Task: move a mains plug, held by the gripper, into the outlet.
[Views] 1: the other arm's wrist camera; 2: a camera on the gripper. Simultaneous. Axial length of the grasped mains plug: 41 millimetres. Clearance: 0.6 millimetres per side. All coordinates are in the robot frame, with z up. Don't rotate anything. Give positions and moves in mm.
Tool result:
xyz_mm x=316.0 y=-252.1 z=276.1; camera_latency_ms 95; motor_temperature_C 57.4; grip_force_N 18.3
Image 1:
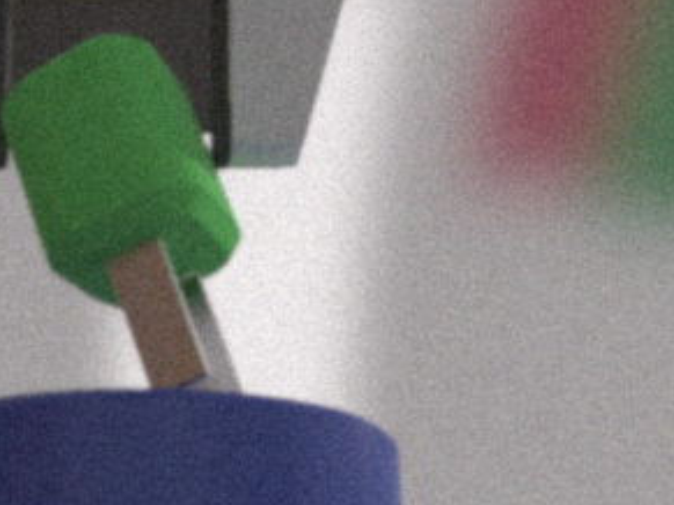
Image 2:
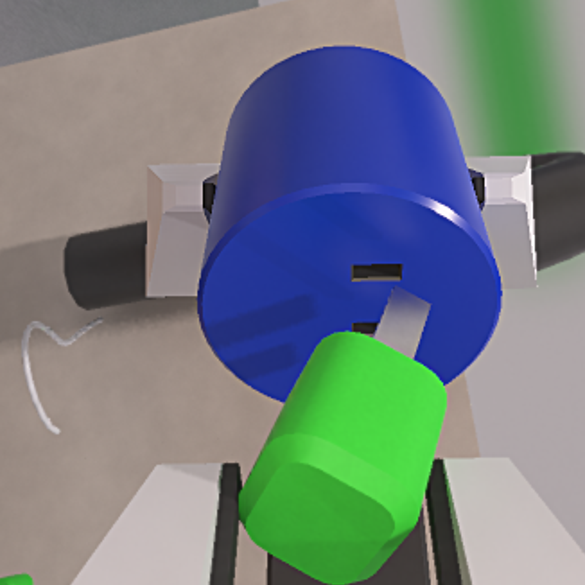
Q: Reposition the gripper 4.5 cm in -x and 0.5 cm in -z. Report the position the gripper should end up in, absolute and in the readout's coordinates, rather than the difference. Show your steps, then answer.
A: Now at x=316.0 y=-252.1 z=276.1
Move by x=-45.0 y=0.0 z=-5.0
x: 316.0 - 45.0 = 271.0
y: -252.1 + 0.0 = -252.1
z: 276.1 - 5.0 = 271.1
Final answer: x=271.0 y=-252.1 z=271.1

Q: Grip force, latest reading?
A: 18.3 N
